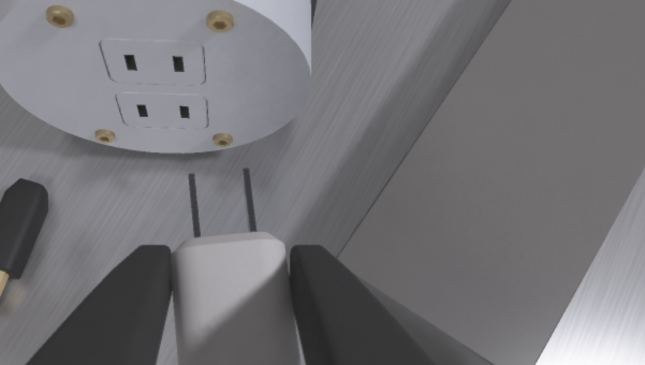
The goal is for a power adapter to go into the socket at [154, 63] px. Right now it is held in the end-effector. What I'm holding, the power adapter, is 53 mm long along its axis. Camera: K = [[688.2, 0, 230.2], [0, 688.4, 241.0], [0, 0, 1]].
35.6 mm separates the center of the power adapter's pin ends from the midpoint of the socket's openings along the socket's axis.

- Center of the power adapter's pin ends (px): [218, 175]
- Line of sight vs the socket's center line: 58°
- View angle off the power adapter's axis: 66°
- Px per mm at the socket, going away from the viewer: 2.1
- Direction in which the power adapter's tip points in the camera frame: [-0.11, -0.94, 0.32]
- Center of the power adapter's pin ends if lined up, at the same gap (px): [144, 187]
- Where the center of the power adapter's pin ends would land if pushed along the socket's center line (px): [224, 46]
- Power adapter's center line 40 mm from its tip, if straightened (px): [211, 344]
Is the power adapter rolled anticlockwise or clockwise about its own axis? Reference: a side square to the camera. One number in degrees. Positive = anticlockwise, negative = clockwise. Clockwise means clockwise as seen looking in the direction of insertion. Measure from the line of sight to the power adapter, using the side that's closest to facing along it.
-2
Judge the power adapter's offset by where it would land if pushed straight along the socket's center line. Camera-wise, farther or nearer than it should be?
Nearer
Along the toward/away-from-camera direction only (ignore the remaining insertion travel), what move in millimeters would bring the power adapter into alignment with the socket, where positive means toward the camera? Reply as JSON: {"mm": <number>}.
{"mm": -11}
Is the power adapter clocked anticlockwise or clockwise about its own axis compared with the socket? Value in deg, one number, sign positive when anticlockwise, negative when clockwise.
0
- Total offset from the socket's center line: 21 mm
